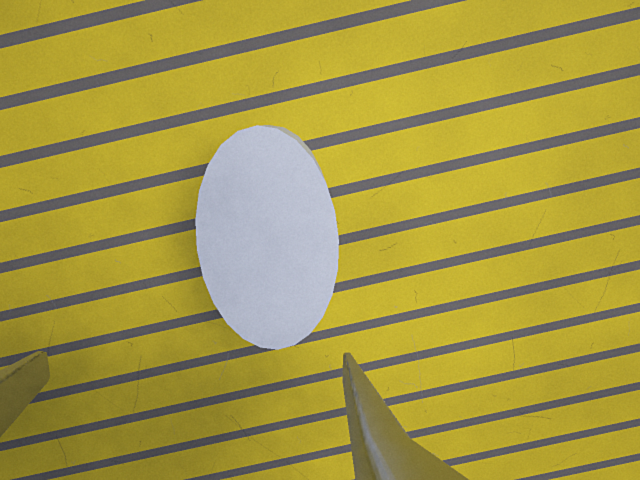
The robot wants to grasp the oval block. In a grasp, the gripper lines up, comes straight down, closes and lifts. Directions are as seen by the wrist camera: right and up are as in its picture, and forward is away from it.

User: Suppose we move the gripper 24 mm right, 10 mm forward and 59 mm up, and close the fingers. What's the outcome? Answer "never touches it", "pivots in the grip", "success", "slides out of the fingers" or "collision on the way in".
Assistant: success

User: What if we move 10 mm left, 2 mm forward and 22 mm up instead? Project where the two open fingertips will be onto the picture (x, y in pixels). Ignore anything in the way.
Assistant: [19, 292] and [309, 295]
